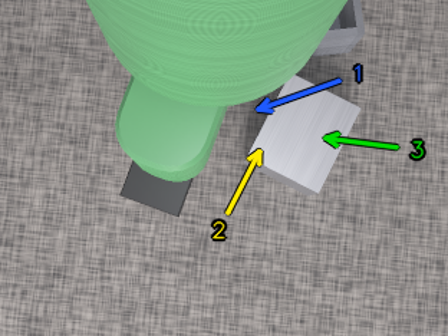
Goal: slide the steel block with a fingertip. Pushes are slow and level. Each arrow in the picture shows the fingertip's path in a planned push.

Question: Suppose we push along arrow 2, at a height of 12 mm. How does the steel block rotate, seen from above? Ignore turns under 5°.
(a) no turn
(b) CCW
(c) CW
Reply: c
